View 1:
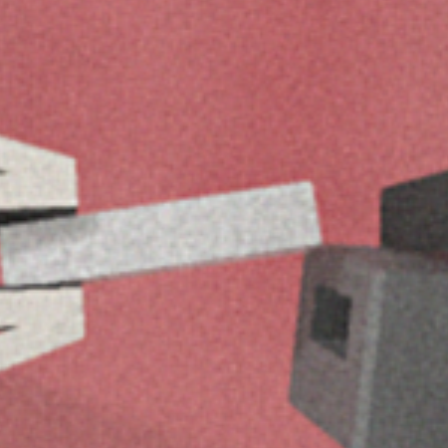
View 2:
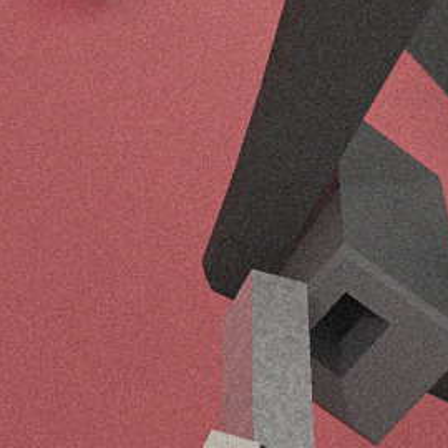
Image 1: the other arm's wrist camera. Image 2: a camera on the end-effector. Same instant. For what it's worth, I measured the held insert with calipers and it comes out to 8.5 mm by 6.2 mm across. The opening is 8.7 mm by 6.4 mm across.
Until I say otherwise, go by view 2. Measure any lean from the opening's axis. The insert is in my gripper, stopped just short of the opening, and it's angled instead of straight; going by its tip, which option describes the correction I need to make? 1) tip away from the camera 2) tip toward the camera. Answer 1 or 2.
1

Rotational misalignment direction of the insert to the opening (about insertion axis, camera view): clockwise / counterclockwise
counterclockwise

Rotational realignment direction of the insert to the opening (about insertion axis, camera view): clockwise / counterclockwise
clockwise

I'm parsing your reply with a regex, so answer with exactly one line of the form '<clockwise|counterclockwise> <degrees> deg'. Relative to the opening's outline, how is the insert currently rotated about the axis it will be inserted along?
counterclockwise 16.1 deg

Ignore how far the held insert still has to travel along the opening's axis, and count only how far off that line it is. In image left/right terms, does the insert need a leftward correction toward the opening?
No

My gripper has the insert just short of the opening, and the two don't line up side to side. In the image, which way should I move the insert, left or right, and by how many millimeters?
Right, 8.5 mm

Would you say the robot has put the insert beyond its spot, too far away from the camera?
No
